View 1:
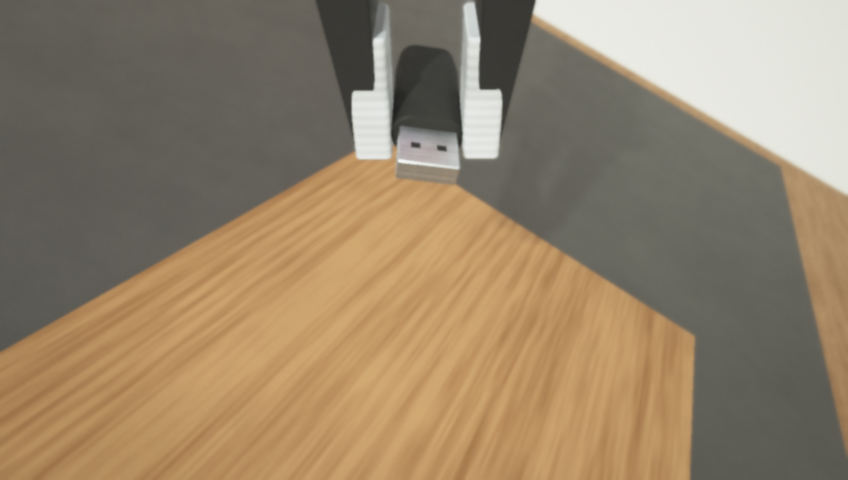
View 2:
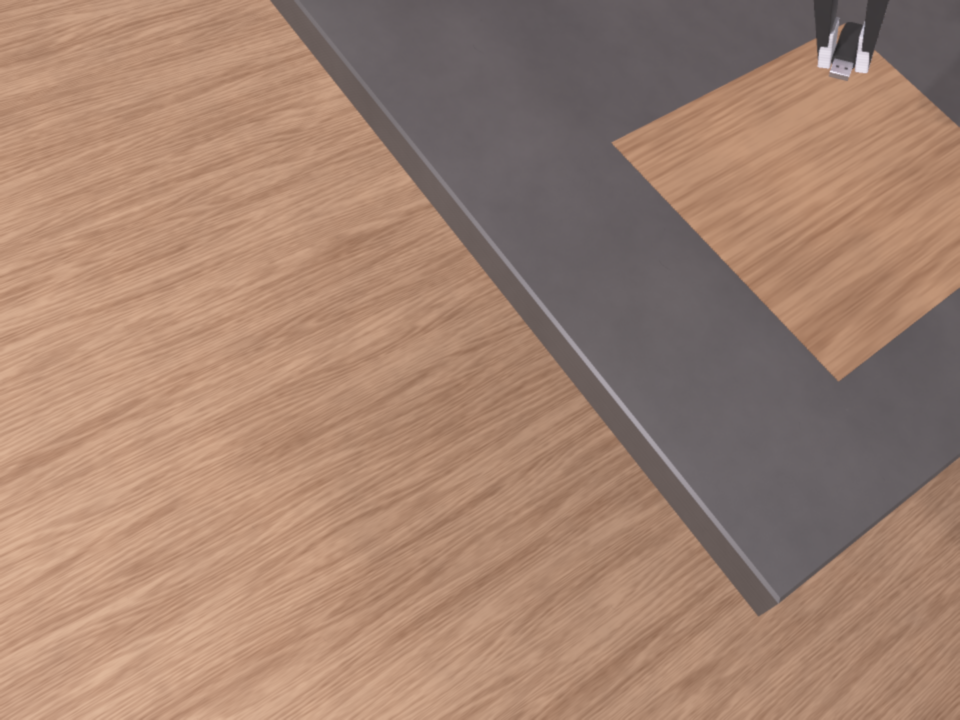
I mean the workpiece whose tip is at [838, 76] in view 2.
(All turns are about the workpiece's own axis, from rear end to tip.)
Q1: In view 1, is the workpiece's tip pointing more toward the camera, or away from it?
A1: toward

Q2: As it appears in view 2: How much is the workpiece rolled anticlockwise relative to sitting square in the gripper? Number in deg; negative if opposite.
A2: -9
